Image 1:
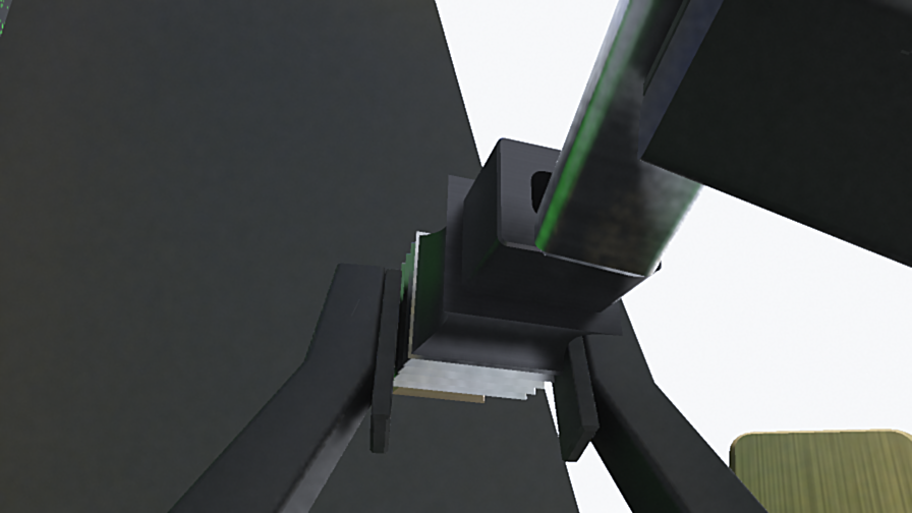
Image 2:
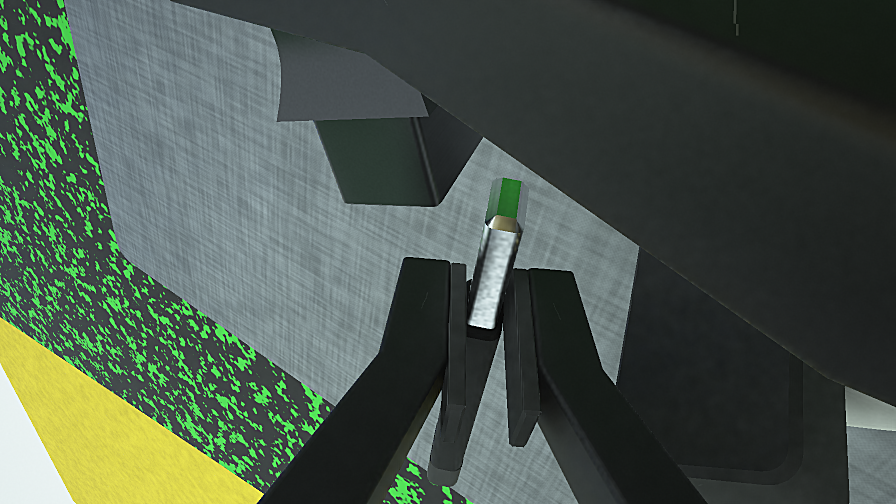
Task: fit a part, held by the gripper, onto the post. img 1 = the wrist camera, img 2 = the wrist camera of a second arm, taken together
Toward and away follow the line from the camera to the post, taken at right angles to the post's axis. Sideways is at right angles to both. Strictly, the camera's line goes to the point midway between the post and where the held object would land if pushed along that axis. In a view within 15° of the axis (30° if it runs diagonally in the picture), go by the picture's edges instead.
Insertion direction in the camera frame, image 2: [-0.10, 0.66, 0.74]
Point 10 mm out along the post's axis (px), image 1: (551, 330)
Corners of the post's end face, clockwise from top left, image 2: (502, 177), (521, 180), (516, 219), (496, 215)
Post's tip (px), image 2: (509, 197)
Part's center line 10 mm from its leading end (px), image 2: (398, 94)

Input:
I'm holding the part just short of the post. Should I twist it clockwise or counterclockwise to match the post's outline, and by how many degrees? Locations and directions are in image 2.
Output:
Counterclockwise, 10.4 degrees.

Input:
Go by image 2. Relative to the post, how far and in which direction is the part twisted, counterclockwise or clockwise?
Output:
It's twisted 10.4° clockwise.

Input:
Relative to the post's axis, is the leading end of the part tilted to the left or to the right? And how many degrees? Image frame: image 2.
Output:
Right, 18.6°
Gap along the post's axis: 3 mm
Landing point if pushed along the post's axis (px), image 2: (416, 184)

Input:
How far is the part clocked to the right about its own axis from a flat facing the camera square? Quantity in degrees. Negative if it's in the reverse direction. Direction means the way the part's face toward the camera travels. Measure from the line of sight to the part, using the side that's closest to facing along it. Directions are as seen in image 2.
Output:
-30.6
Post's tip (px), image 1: (587, 255)
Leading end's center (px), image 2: (418, 167)

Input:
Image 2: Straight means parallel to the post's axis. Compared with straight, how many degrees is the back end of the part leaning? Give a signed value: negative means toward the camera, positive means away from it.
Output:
+9.1°

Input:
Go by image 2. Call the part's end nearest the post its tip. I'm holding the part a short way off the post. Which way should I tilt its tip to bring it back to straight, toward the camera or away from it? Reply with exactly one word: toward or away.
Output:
away
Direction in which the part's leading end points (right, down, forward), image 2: [0.20, 0.78, 0.59]
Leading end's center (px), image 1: (580, 201)
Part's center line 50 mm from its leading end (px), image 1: (450, 346)
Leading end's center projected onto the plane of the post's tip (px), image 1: (590, 178)
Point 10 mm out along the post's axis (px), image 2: (524, 136)
